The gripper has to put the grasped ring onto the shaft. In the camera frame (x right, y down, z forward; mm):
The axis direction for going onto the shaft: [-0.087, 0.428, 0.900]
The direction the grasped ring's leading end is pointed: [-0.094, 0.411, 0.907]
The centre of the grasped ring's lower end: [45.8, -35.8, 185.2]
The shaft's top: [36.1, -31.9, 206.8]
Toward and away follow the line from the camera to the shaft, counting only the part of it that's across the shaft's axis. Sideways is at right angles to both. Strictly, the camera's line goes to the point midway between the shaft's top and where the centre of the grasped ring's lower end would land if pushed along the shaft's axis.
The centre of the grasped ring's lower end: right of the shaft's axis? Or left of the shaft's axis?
Right

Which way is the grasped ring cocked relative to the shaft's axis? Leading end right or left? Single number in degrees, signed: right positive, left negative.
-1

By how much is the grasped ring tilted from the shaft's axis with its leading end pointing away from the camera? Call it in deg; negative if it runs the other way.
1

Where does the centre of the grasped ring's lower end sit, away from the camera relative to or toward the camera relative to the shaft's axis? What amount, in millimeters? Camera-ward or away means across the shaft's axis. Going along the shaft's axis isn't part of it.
Toward, 1.8 mm
